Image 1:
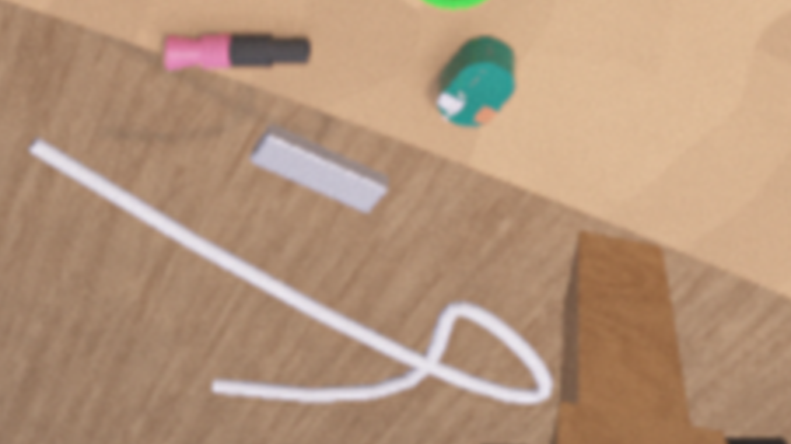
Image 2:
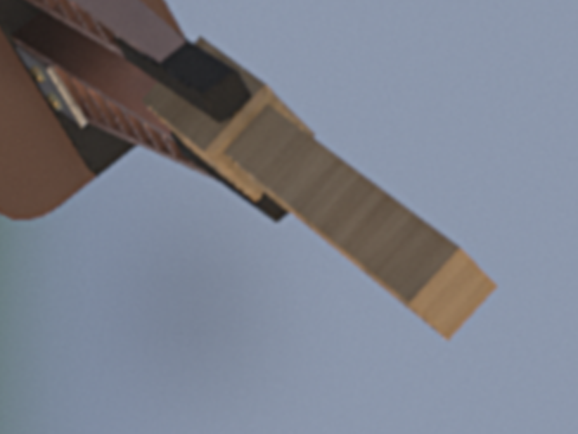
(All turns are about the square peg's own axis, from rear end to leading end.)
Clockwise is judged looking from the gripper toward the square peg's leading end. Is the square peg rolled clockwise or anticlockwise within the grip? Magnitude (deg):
13.2 degrees clockwise
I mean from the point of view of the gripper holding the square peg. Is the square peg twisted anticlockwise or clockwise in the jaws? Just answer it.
clockwise
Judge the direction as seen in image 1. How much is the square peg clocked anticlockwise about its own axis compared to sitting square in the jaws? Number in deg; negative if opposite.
-13.2
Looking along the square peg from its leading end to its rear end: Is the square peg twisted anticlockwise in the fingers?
yes
